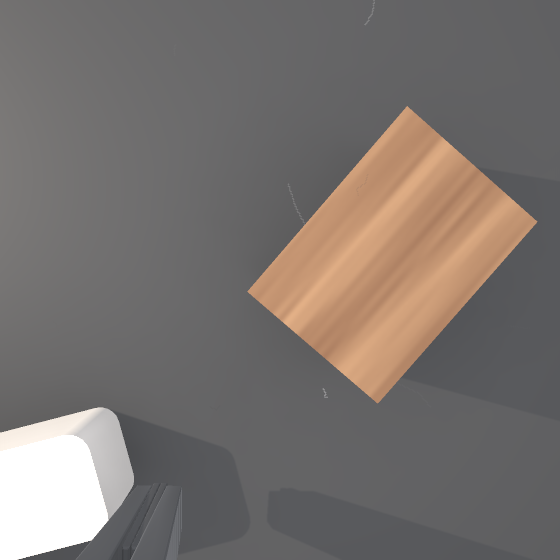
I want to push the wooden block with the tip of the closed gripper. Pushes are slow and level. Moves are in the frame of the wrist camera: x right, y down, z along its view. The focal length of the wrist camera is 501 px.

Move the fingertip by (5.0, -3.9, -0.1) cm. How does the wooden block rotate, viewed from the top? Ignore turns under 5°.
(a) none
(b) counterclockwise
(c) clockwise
b
